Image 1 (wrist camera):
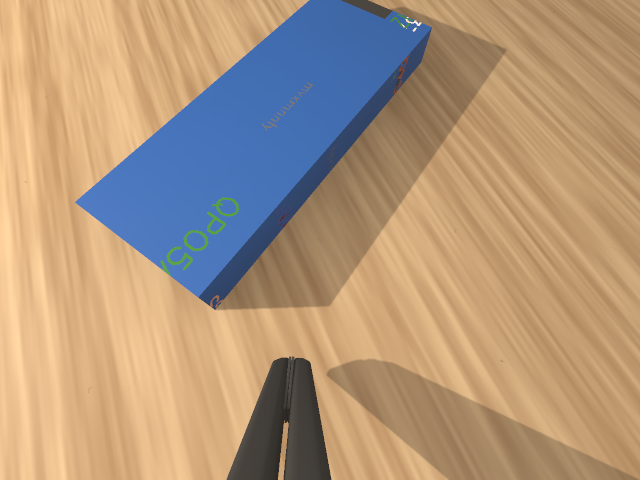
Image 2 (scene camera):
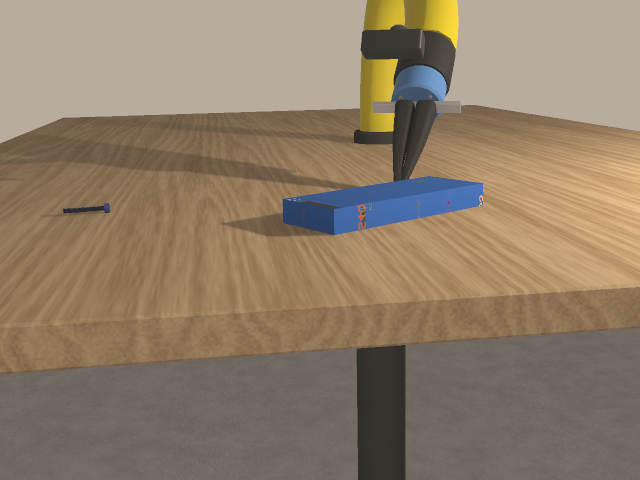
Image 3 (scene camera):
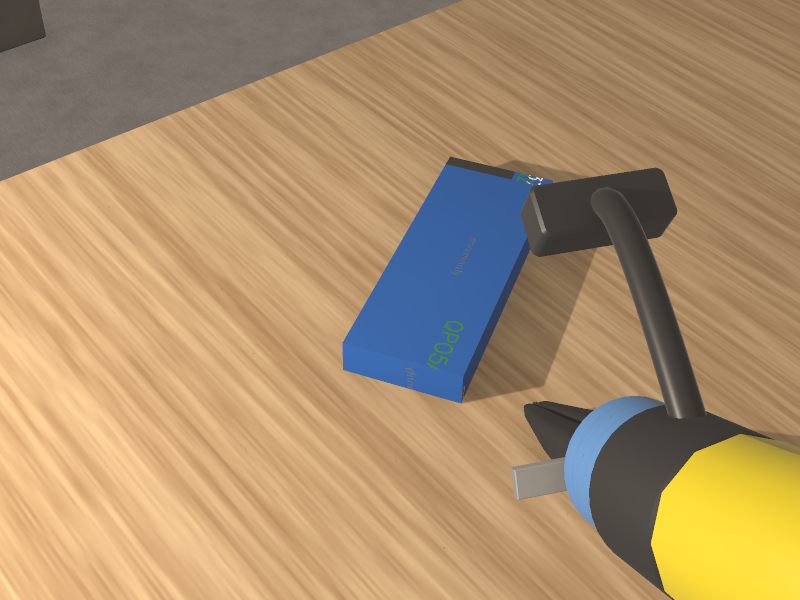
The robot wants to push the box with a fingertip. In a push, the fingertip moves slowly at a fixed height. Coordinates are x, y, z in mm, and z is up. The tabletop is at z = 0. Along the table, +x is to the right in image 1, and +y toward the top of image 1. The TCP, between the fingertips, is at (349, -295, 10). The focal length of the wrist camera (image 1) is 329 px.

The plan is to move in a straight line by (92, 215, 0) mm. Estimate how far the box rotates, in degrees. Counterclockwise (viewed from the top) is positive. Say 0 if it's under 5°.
0

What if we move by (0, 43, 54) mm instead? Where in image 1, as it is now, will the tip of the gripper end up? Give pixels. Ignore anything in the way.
(283, 184)
